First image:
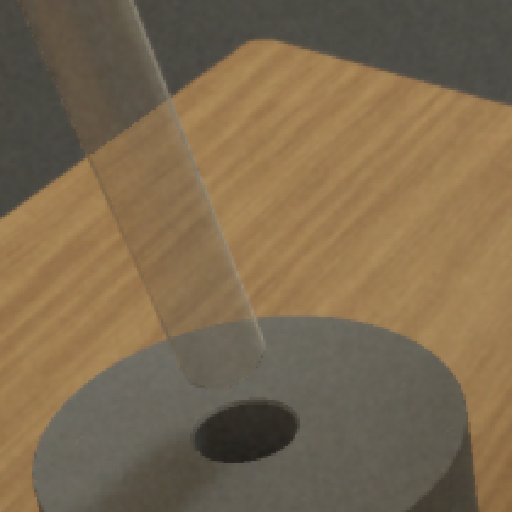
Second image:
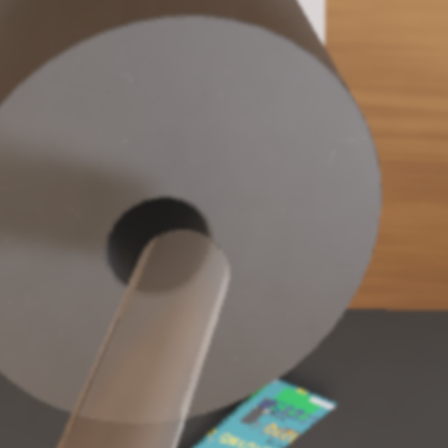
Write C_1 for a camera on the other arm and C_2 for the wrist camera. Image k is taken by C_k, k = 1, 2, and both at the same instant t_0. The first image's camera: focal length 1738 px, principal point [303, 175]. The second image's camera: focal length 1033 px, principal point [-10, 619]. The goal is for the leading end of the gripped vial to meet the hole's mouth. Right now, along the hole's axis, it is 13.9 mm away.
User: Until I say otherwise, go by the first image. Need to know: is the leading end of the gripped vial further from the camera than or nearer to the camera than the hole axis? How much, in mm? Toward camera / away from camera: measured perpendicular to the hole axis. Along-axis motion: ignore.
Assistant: 4.0 mm further
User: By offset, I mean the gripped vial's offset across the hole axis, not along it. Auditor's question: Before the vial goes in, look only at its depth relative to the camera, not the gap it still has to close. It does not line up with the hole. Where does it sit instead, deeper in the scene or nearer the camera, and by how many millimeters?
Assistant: Deeper in the scene, 4.0 mm
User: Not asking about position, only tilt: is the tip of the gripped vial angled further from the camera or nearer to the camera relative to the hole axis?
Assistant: further
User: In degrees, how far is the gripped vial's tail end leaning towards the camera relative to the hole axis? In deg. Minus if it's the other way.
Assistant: 16
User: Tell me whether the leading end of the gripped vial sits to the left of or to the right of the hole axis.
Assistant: left
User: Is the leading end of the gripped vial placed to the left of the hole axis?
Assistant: yes
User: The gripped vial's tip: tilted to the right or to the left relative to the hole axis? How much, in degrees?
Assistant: 8 degrees right
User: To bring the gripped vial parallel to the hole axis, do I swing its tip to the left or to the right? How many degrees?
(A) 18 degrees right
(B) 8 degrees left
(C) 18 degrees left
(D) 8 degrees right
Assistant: B
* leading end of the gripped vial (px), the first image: [223, 357]
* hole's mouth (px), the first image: [245, 430]
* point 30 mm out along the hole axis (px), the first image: [219, 291]
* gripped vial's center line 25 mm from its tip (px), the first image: [186, 266]
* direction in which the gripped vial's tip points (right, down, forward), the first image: [0.23, 0.71, 0.66]
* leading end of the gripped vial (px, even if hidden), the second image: [184, 270]
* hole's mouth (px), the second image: [158, 248]
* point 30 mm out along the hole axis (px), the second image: [177, 336]
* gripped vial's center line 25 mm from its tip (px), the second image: [155, 347]
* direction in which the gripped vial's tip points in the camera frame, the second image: [0.31, -0.71, 0.63]
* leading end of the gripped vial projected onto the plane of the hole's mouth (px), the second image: [175, 232]
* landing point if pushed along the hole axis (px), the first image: [235, 419]
